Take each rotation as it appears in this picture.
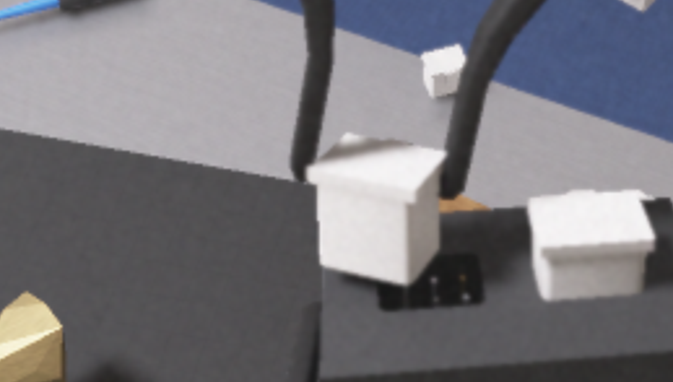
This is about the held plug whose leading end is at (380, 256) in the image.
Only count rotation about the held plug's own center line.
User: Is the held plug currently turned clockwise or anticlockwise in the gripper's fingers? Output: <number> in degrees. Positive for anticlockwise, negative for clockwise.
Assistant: -28

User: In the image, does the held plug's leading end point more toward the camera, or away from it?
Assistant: Away

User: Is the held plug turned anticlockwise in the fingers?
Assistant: No
